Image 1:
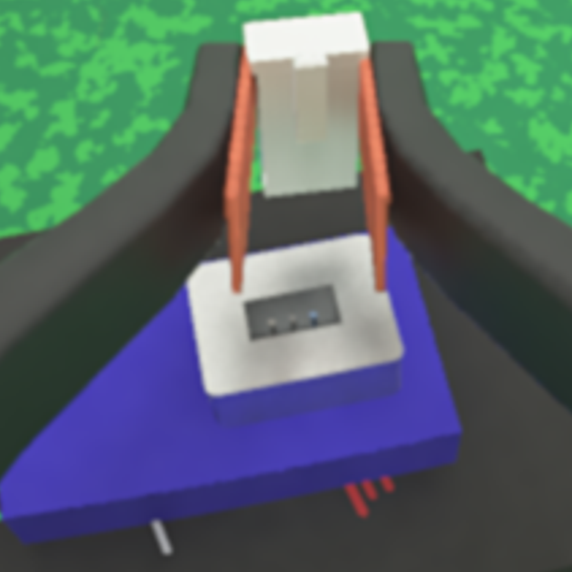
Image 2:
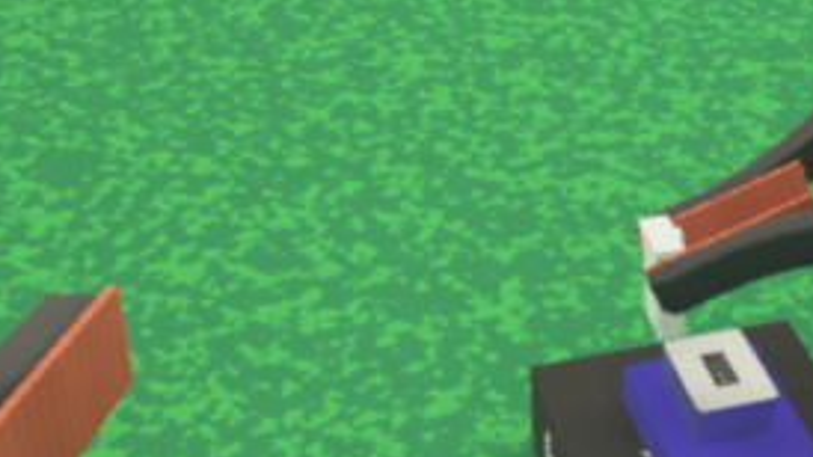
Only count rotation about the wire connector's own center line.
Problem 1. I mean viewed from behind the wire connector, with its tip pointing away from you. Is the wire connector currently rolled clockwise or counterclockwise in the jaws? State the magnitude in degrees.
7° counterclockwise

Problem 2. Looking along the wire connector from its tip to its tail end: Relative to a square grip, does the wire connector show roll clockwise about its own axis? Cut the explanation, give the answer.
yes

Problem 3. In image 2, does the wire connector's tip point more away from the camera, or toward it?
away
